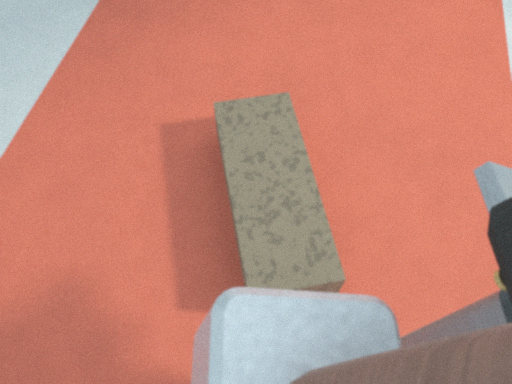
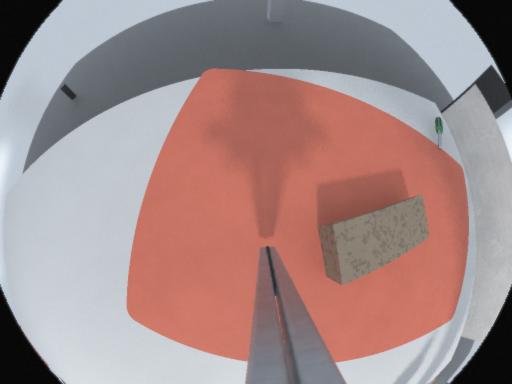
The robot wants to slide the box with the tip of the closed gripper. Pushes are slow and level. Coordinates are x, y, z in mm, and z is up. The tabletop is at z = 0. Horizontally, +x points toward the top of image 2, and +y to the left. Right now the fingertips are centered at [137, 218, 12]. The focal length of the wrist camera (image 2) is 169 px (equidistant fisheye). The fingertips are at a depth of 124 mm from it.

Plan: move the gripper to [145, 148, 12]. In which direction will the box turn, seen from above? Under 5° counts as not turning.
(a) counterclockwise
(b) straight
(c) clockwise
b

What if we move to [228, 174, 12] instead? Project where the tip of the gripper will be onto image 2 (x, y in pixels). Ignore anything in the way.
[313, 144]

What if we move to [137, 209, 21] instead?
[281, 251]
